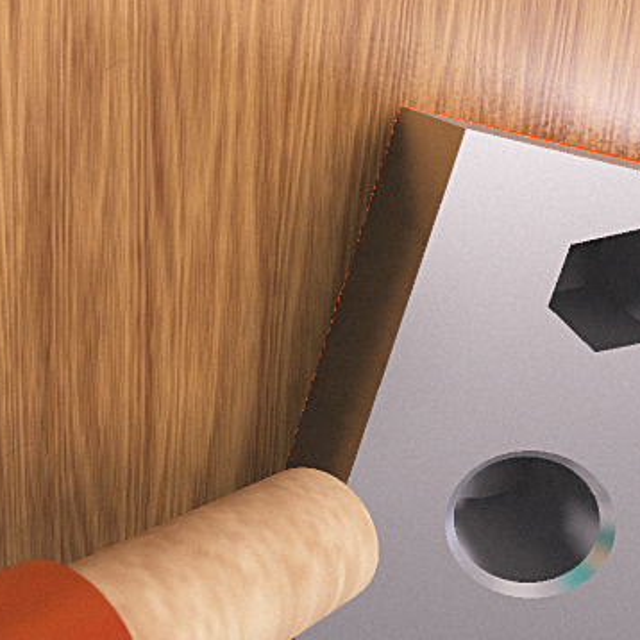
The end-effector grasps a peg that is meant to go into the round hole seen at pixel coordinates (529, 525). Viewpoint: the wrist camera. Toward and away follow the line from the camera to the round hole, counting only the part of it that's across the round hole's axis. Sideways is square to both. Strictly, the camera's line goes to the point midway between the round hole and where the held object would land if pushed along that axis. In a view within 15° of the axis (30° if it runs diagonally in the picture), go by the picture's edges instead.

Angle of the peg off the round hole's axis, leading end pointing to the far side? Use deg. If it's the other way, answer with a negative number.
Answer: 22
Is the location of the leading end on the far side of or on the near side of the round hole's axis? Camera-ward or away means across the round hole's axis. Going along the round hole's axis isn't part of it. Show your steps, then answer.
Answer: Leading end at (313, 534), round hole at (529, 525)
Gap along the axis ≈ 12.8 mm
Pushed straight in, it lands at (305, 503)
Its miss has a component of 94.6 px to the near side
Scale that way ≈ 5.0 px/mm
Offset = 94.6 / 5.0 = 18.9 mm
=> Near side
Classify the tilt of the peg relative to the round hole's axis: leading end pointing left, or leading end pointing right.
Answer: Right
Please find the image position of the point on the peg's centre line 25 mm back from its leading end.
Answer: (241, 573)
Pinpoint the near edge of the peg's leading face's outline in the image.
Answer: (295, 468)
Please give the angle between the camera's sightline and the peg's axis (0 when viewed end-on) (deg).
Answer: 33
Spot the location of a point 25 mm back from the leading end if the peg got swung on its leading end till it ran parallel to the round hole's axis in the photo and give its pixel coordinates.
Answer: (332, 607)
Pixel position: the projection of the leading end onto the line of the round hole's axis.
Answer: (552, 558)
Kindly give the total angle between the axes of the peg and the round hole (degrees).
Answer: 34
